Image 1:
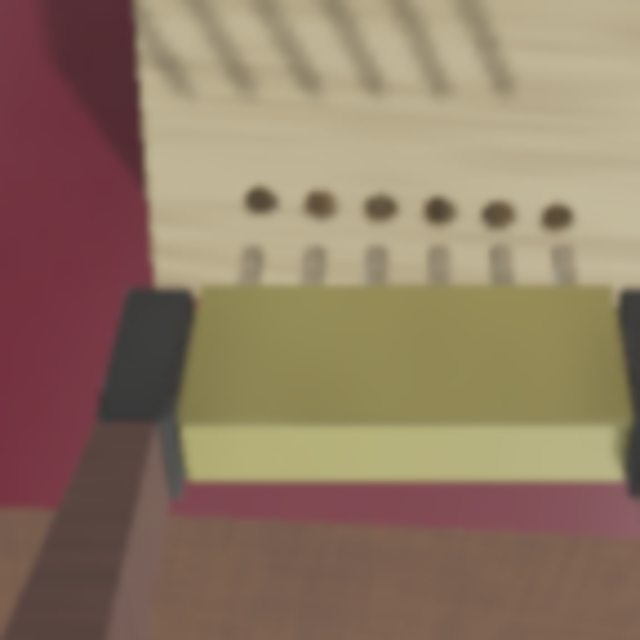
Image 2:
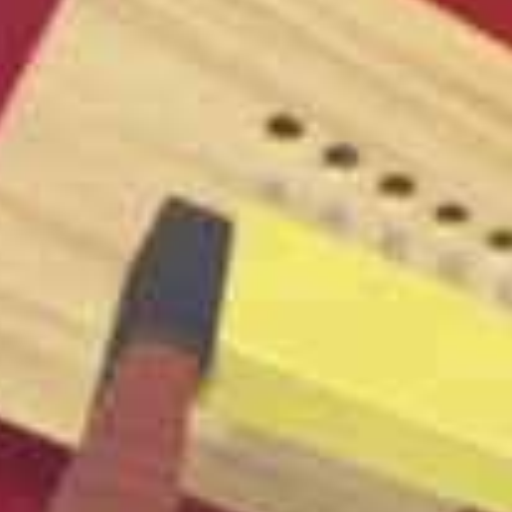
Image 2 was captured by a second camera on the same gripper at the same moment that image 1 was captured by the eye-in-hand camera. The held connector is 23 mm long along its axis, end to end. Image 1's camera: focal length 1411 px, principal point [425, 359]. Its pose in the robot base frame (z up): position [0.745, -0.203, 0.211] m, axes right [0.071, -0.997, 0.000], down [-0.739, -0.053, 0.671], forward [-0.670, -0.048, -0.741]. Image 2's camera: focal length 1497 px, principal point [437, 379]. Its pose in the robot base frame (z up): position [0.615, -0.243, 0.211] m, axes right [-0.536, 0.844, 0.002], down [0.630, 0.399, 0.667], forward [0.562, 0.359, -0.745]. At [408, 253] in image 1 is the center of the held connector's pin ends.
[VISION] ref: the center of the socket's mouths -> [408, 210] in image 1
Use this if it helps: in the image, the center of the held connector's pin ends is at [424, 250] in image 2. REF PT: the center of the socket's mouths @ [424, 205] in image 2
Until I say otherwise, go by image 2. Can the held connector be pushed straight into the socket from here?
Not yet. Turn the held connector 4.1 deg clockwise, as seen from its back end. Then guide it straight in.
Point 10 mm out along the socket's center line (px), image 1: [407, 284]
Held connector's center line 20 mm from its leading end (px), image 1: [405, 425]
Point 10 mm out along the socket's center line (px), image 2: [423, 282]
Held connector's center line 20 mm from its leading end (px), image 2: [423, 428]
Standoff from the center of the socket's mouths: 6 mm
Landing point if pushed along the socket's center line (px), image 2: [424, 205]
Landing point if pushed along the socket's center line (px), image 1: [408, 210]
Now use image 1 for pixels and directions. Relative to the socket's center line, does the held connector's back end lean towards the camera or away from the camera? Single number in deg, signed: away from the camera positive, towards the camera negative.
0.2
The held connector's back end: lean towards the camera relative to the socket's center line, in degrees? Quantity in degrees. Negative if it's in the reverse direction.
-0.2
